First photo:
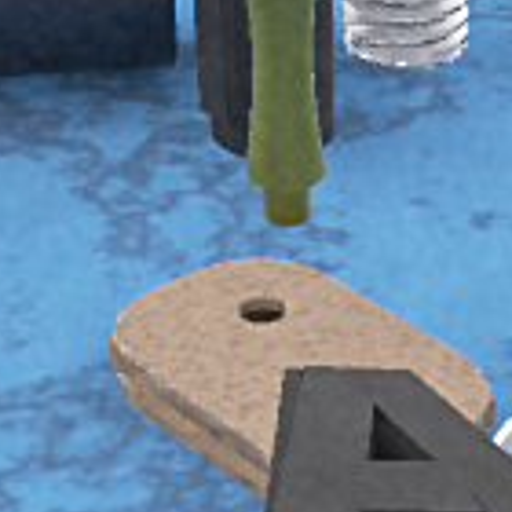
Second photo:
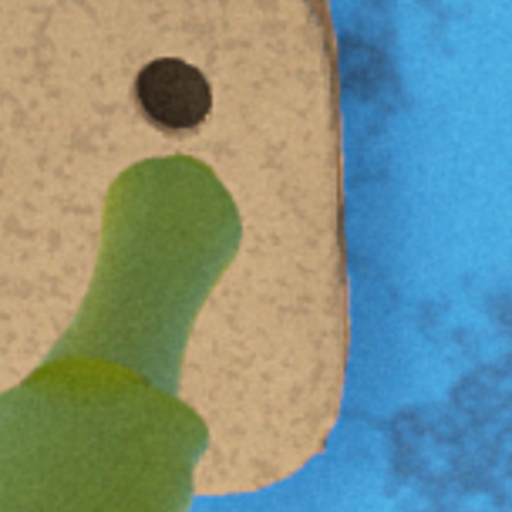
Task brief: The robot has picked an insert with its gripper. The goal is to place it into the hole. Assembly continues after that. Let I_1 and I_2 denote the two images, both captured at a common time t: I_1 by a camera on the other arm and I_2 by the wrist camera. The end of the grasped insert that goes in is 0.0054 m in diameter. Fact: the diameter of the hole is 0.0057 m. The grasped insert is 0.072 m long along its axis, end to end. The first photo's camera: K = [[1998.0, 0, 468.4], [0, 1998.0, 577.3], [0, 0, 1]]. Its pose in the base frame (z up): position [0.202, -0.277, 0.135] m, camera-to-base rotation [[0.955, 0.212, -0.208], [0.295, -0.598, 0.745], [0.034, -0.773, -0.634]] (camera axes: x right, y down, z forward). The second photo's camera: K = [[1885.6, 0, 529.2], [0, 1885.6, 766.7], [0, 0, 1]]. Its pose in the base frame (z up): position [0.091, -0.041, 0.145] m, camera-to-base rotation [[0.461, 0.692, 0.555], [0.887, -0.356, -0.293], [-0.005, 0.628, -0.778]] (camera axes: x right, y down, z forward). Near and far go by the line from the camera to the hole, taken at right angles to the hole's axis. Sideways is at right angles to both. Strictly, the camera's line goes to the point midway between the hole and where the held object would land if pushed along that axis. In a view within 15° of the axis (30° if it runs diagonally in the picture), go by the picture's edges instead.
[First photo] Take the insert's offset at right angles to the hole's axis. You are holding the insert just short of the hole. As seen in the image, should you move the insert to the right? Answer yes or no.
No

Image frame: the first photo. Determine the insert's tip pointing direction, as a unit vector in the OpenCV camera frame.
[-0.03, 0.77, 0.64]

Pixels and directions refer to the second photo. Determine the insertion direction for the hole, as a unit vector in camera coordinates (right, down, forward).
[0.01, -0.63, 0.78]

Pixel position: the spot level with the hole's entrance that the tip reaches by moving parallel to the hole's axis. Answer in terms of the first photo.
(289, 308)

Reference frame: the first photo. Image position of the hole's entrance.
(262, 309)

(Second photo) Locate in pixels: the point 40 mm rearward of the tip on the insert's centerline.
(71, 492)

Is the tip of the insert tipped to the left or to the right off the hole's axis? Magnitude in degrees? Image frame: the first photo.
0°

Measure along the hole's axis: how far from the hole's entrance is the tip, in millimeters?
12 mm

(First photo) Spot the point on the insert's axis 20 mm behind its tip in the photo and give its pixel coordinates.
(282, 54)

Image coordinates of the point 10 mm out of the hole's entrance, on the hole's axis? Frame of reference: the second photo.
(149, 149)

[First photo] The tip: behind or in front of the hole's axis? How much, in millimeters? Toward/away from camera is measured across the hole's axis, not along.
0 mm

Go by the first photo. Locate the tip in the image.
(286, 216)

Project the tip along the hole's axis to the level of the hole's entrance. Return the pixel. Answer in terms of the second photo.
(209, 125)

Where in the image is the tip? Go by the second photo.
(184, 191)

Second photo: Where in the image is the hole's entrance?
(172, 98)
